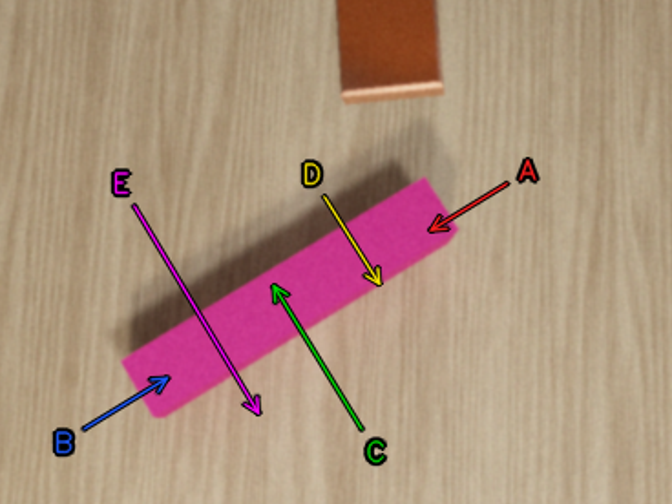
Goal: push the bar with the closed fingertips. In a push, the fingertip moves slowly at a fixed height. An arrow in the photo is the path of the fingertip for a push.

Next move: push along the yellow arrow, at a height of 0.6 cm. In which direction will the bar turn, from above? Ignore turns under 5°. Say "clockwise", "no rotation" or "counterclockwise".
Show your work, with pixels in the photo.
The push goes from (324, 196) to (379, 283).
In the photo, it goes mostly down.
The center of mass is at (291, 299).
The push's line passes right of the center of mass.
Pushing down, right of the center of mass, turns it clockwise.
Answer: clockwise
